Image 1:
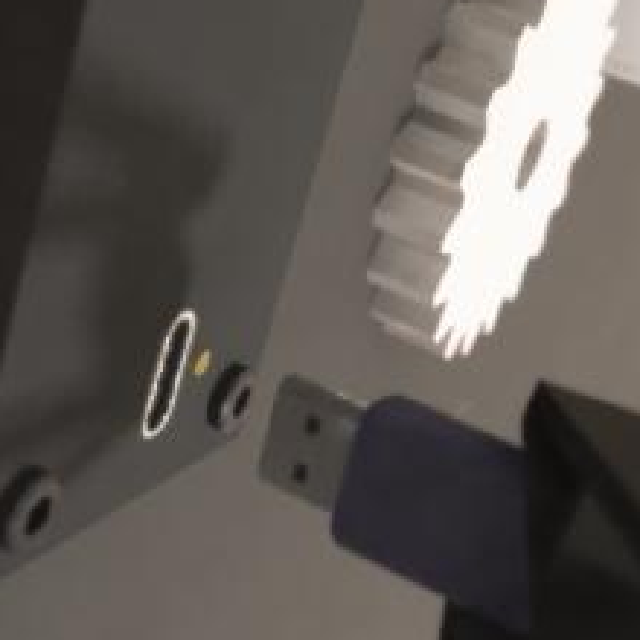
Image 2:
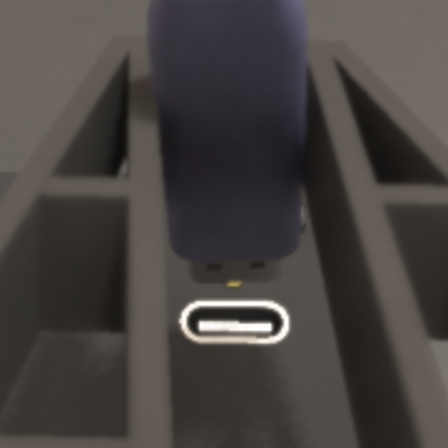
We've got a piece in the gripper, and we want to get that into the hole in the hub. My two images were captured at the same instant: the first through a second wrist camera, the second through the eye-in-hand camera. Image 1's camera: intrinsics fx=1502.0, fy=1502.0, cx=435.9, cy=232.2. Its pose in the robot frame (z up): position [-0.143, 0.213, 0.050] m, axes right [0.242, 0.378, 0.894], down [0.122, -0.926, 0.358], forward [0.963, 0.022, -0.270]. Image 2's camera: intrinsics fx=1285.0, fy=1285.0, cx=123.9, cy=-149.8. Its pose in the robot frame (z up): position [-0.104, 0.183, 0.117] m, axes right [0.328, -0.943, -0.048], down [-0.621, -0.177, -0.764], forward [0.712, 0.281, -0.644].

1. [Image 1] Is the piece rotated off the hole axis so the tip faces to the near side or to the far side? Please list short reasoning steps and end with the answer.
If it were straight, the piece would be seen about 72° from end-on
It's seen about 67° from end-on
Its back end leans 72 - 67 = 5° to the near side, so its tip points to the far side
Answer: Far side
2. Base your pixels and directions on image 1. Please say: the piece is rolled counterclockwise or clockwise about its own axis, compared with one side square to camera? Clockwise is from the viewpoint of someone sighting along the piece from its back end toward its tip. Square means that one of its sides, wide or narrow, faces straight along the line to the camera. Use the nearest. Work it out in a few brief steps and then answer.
Across its tip, its midline runs from (262, 477) to (288, 372)
Square to the camera, that would run from (249, 480) to (300, 372)
So it's rolled about 27° counterclockwise
Answer: Counterclockwise
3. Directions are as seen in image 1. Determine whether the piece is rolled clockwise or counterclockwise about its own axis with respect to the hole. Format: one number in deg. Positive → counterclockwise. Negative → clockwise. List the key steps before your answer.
Across its tip, its midline runs from (262, 477) to (288, 372)
Matched to the hole, that would run from (261, 478) to (289, 372)
So it's rolled about 2° counterclockwise
Answer: 2
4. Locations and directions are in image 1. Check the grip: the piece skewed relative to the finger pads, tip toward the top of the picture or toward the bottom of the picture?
Down
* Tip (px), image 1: (275, 425)
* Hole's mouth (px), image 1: (168, 375)
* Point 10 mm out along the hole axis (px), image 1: (290, 430)
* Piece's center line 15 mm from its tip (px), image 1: (465, 514)
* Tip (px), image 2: (235, 270)
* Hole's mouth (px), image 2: (234, 322)
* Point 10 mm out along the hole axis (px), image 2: (235, 261)
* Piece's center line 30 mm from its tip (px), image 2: (228, 66)
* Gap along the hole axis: 8.9 mm
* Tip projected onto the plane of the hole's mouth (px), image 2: (235, 324)
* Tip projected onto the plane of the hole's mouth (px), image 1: (166, 376)
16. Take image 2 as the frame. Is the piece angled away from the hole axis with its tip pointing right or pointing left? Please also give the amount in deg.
Right, 1°
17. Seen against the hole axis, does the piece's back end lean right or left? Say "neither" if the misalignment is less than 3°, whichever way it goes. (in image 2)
neither
